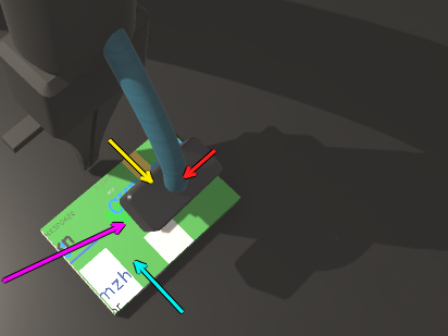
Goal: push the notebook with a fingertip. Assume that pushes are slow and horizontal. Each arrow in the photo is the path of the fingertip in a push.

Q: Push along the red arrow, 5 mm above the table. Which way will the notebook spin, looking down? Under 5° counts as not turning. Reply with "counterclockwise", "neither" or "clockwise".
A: neither
